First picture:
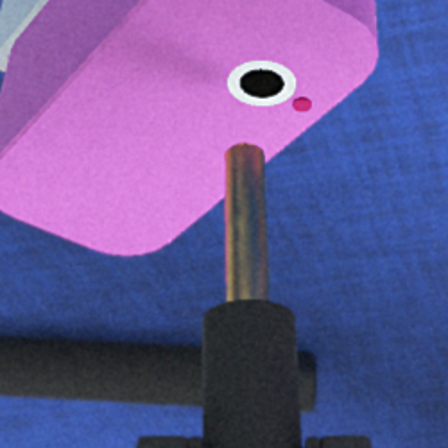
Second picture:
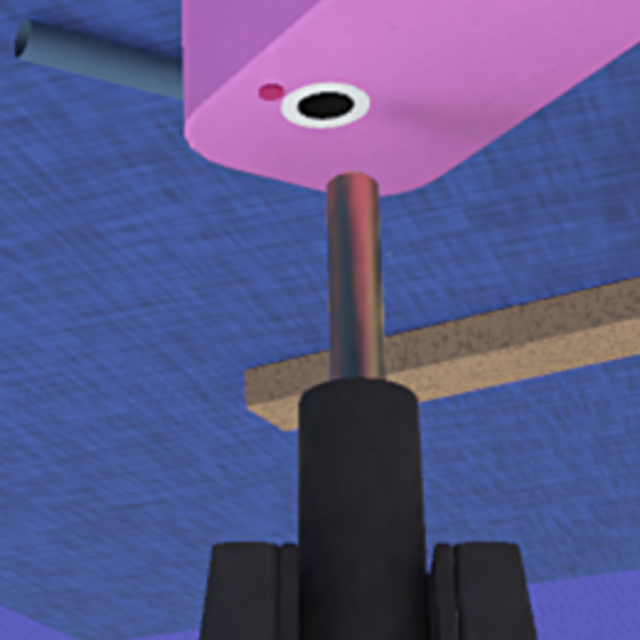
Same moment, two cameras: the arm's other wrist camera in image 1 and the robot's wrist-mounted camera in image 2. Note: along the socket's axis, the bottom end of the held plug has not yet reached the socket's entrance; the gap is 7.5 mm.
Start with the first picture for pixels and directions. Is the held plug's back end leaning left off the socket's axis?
No
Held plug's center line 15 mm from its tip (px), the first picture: (248, 288)

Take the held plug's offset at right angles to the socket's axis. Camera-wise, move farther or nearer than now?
Nearer

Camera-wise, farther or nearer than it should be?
Farther

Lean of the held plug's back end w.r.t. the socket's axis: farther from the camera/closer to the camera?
Farther
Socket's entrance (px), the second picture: (325, 105)
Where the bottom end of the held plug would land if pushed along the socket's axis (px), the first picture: (246, 92)
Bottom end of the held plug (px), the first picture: (244, 149)
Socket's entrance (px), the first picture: (261, 83)
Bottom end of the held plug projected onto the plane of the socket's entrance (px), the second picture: (345, 95)
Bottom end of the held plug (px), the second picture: (352, 180)
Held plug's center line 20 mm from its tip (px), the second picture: (359, 431)
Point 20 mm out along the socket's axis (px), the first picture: (257, 249)

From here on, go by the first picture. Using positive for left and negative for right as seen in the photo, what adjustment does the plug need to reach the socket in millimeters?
-1.5 mm

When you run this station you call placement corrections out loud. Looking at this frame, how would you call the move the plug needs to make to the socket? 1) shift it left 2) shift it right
2

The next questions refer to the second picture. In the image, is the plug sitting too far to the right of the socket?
Yes

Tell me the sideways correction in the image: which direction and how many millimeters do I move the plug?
Left, 1.6 mm
